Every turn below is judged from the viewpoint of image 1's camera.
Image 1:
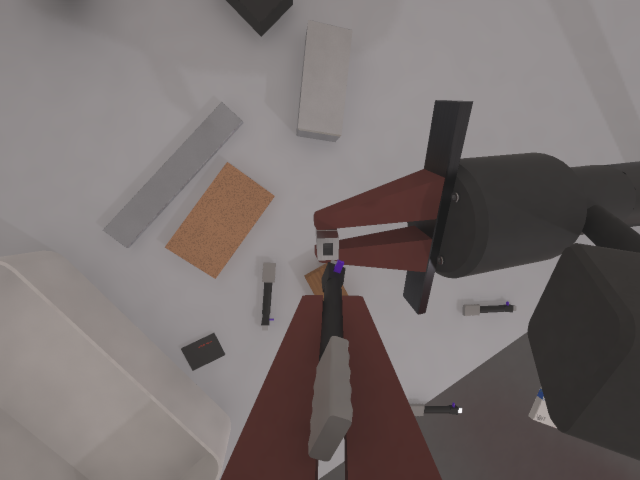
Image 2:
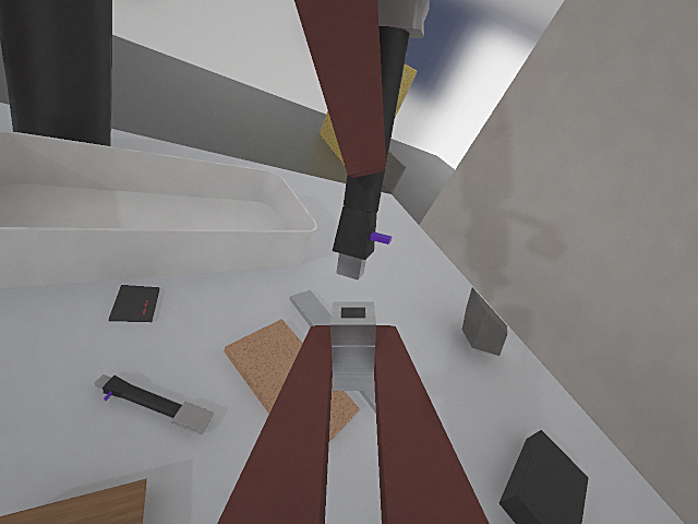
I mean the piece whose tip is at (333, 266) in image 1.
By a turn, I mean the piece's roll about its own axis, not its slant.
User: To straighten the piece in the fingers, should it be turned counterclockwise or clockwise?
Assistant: Counterclockwise
